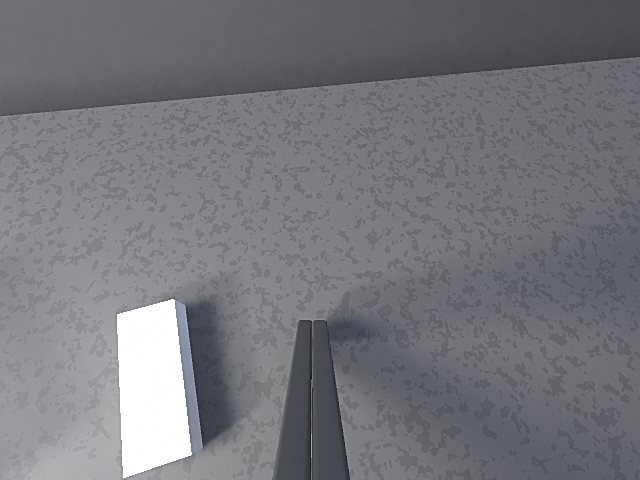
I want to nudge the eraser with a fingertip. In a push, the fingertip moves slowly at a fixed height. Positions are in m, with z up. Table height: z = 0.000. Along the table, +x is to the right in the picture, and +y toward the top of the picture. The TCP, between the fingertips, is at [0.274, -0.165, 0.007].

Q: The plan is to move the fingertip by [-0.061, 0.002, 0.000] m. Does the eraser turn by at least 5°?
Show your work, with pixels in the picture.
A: The push goes from [312, 332] to [159, 327].
In the picture, it goes mostly left.
The center of mass is at [158, 379].
The push's line passes above the center of mass.
Pushing left, above the center of mass, turns it counterclockwise.
Answer: Yes
